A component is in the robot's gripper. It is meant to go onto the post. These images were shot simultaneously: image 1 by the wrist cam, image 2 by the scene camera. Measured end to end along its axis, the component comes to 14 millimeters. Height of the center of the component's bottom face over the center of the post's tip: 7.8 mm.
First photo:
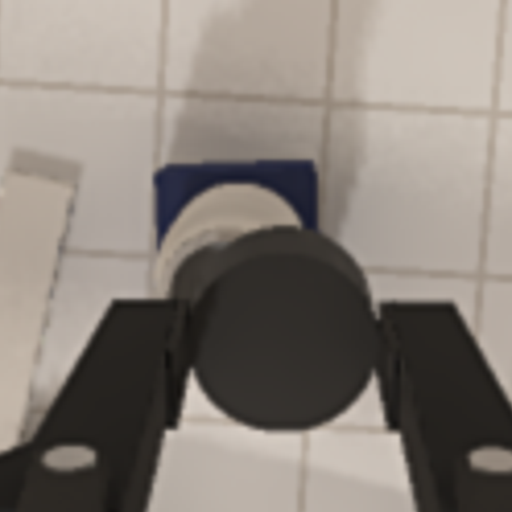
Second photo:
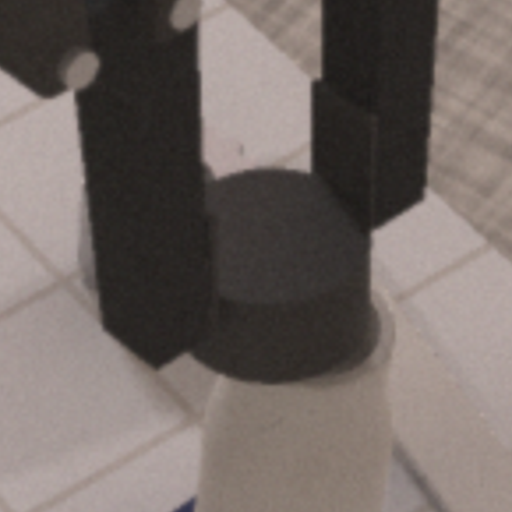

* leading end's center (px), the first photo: (283, 309)
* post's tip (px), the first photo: (228, 299)
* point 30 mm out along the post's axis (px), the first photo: (218, 344)
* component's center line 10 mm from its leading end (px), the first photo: (283, 334)
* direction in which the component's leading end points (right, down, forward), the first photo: [-0.01, -0.24, 0.97]
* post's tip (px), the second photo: (312, 324)
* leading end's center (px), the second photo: (271, 316)
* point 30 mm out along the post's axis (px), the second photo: (333, 168)
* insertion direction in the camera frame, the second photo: [-0.04, 0.63, 0.77]
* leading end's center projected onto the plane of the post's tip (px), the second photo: (266, 354)
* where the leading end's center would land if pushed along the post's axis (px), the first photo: (283, 299)
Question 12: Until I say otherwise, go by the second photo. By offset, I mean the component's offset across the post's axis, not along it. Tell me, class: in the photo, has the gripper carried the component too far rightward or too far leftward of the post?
It has carried it too far leftward.
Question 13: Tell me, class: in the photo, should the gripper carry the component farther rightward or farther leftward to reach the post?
It should carry it farther rightward.
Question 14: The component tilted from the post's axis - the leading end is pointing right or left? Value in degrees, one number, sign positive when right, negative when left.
+5.6
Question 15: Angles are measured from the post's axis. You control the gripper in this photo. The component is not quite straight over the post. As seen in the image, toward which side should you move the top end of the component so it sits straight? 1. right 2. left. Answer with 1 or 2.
1
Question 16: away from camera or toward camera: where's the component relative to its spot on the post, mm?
toward camera, 6.1 mm
